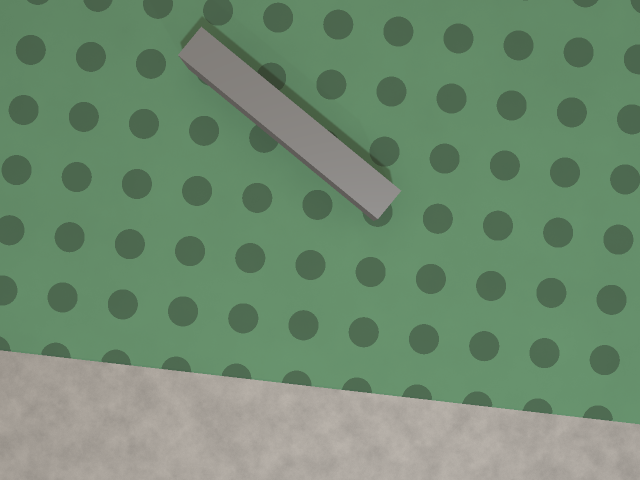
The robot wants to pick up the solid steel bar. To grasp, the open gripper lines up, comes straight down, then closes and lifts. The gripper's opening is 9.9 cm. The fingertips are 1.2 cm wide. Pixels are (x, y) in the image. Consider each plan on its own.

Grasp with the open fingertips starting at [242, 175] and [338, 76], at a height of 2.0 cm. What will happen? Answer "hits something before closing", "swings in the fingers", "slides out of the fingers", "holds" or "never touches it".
holds

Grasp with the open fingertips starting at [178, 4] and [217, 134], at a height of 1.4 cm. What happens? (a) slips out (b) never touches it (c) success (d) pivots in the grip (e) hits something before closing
a

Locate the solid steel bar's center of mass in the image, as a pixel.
[290, 127]

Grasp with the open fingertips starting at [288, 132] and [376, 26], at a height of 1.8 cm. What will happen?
A finger hits the solid steel bar on the way in.

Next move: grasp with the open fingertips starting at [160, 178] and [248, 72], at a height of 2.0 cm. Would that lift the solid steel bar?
No

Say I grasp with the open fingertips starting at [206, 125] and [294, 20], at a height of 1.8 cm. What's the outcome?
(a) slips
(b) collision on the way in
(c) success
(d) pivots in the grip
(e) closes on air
d

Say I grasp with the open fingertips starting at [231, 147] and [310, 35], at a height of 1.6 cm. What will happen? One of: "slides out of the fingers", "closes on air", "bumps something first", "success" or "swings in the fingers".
swings in the fingers

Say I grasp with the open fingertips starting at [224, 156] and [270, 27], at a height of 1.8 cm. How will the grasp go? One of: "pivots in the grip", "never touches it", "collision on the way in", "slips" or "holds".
pivots in the grip
